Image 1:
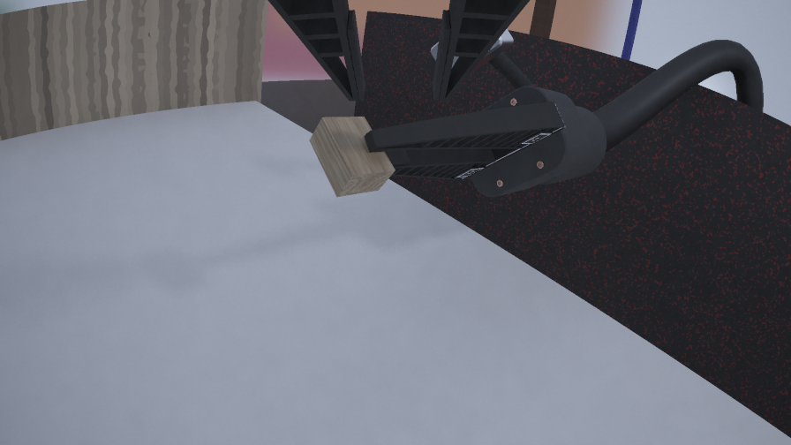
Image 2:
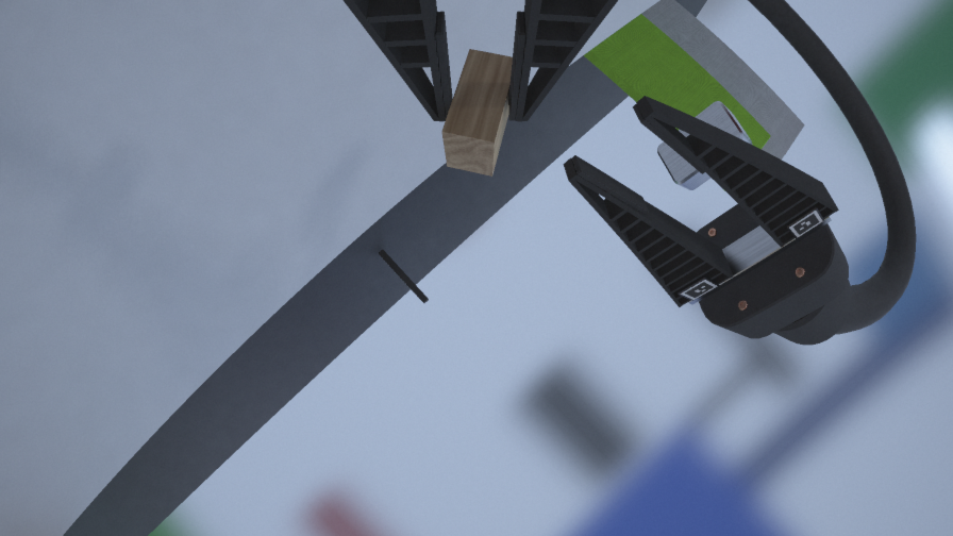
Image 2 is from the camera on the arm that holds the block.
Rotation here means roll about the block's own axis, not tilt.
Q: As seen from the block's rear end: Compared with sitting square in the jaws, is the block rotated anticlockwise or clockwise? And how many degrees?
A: clockwise, 14 degrees

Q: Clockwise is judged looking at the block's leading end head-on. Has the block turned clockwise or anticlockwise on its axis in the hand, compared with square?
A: anticlockwise
